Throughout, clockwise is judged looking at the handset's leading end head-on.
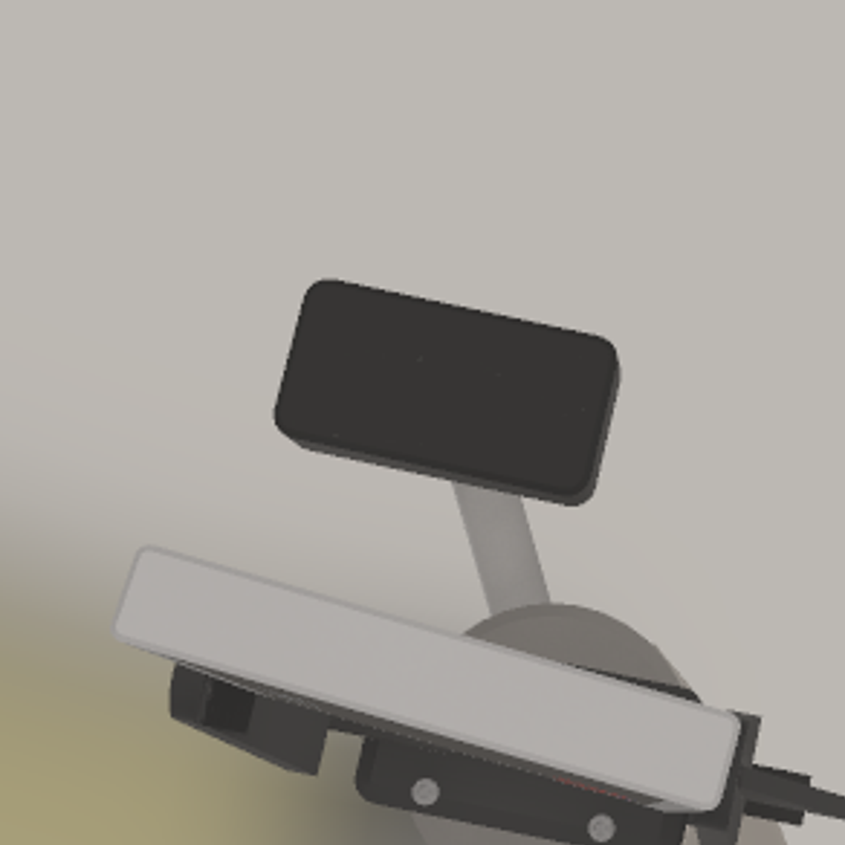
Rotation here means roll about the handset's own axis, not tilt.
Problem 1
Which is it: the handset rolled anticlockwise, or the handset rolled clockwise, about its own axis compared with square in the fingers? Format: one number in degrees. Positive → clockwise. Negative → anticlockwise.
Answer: 4.3
